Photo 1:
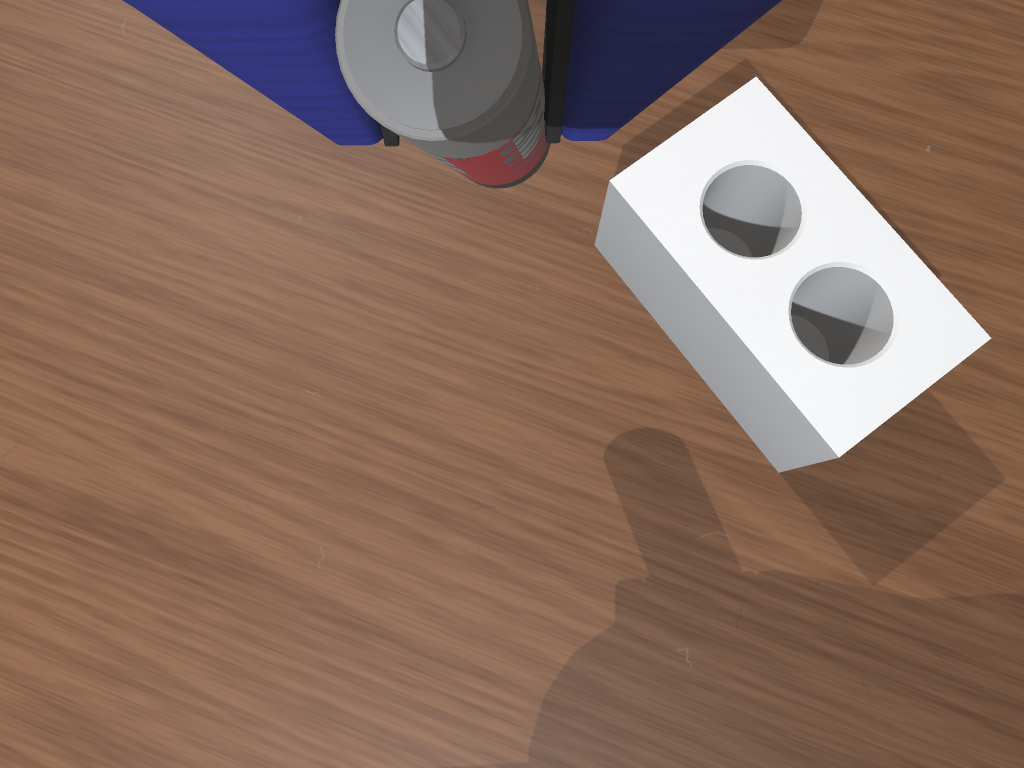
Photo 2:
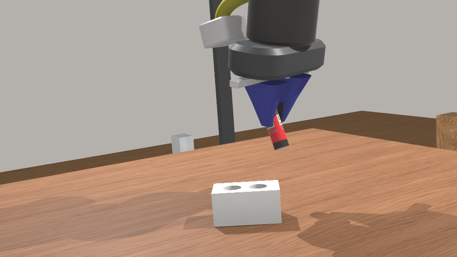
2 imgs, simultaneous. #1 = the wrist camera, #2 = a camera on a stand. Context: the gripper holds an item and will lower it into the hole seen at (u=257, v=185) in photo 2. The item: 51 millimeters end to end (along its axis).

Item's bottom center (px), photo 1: x=498, y=134
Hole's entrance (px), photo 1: x=753, y=209
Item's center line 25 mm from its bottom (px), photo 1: x=475, y=100
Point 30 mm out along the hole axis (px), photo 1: x=820, y=111
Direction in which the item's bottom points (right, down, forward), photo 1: [0.08, -0.18, 0.98]
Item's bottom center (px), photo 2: x=282, y=147
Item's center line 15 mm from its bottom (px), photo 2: x=276, y=132
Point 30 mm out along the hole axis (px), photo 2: x=255, y=152
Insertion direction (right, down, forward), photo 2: [0.07, 0.98, 0.16]
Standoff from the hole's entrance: 0.0255 m
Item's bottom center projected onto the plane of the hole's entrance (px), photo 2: x=283, y=174
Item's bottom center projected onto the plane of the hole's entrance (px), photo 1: x=504, y=212

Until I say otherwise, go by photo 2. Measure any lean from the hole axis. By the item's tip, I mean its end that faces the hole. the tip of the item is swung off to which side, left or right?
right

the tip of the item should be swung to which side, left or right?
left

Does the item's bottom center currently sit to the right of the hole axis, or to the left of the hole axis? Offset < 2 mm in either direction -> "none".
Right

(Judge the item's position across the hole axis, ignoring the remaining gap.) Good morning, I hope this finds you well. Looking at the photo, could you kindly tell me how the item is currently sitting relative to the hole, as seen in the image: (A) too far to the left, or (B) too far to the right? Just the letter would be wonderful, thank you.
B

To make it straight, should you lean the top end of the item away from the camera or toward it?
toward

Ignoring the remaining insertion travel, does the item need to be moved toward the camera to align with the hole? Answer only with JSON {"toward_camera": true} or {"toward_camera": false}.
{"toward_camera": true}

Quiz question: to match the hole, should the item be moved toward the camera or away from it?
Toward it

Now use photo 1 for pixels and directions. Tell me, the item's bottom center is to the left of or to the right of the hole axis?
Left

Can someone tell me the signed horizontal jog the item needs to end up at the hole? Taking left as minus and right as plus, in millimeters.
+39.3 mm
